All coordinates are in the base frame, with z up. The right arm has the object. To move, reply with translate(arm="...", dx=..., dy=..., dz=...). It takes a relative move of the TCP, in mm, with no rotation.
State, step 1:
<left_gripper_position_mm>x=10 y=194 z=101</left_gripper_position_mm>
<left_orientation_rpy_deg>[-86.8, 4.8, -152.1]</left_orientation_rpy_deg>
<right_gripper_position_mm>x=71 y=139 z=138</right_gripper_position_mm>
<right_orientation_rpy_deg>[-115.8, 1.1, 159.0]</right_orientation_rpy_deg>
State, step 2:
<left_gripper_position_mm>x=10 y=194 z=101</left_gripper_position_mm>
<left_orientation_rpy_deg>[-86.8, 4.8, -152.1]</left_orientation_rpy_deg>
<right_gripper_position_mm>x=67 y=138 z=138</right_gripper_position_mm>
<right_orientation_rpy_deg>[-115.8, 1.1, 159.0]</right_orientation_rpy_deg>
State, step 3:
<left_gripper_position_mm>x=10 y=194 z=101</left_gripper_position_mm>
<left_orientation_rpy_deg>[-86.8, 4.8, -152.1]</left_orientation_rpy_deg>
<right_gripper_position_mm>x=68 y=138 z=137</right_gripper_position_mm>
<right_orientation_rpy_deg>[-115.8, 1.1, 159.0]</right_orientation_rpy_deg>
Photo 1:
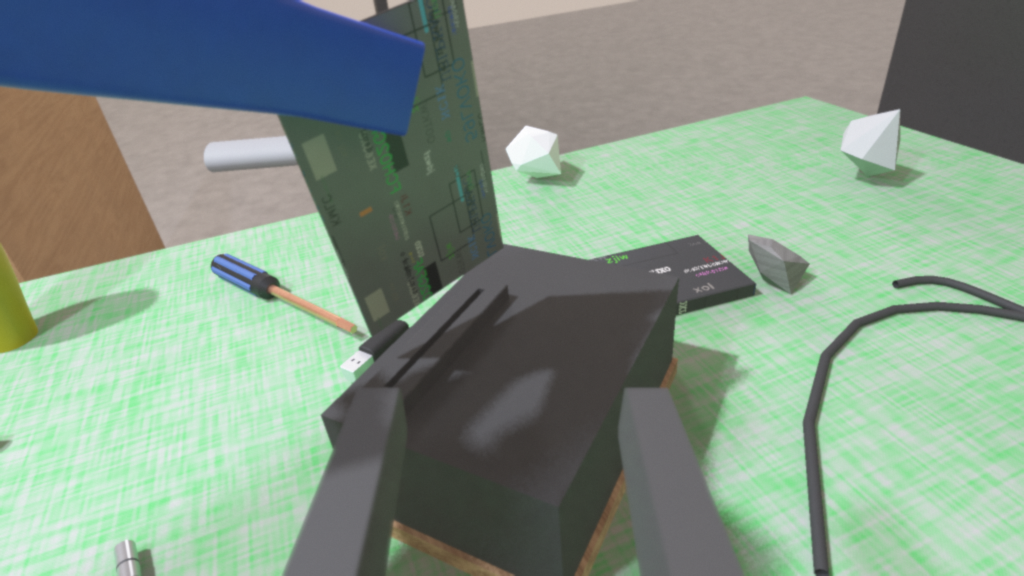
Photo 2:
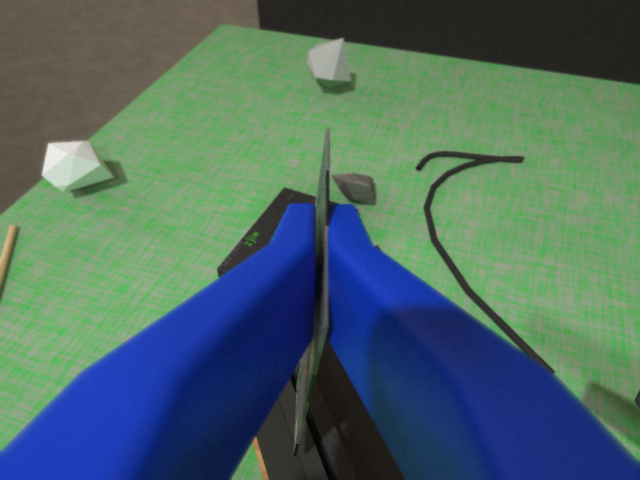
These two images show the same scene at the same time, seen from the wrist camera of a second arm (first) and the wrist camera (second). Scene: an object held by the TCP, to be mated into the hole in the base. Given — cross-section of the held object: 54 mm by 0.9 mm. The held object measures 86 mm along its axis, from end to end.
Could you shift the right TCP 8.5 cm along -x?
translate(arm="right", dx=-85, dy=0, dz=0)
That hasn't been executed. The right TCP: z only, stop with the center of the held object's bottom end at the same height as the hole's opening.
translate(arm="right", dx=0, dy=0, dz=-14)
